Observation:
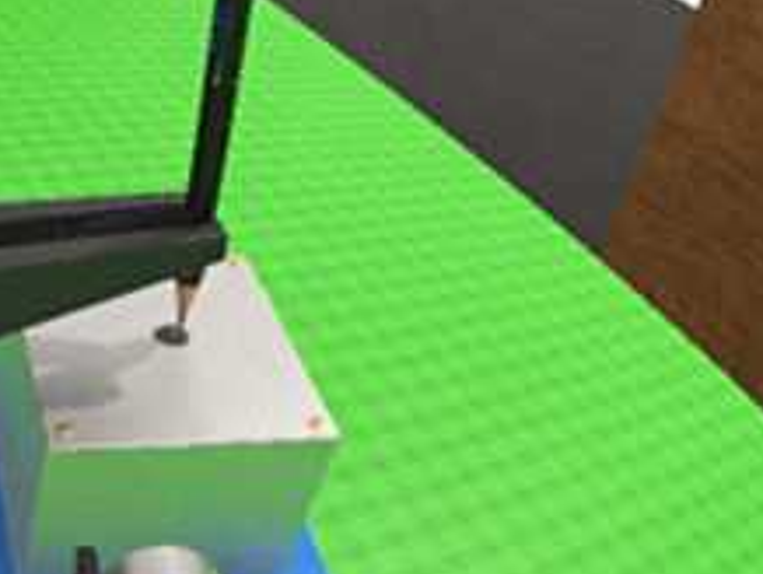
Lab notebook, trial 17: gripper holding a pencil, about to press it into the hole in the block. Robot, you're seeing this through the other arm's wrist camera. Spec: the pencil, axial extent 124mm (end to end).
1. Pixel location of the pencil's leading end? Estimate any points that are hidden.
[179, 325]
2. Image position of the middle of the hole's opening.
[171, 334]
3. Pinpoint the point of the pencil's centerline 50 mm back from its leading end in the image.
[204, 188]
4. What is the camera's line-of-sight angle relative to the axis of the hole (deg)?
54°
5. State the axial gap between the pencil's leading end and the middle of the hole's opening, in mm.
1.3 mm
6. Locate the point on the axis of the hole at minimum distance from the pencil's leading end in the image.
[172, 330]
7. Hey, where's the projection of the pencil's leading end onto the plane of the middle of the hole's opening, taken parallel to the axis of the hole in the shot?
[178, 329]
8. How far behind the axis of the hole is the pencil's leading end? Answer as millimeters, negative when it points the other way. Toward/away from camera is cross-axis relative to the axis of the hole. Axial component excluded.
3.2
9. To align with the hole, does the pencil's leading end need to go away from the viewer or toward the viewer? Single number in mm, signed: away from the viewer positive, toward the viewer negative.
-3.2
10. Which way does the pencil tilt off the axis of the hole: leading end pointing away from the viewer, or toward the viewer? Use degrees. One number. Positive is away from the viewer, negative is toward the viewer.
10
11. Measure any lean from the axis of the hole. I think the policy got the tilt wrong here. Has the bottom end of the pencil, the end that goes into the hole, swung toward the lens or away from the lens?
away
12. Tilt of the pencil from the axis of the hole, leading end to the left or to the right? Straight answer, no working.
Right
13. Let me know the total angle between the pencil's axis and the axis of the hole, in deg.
11°
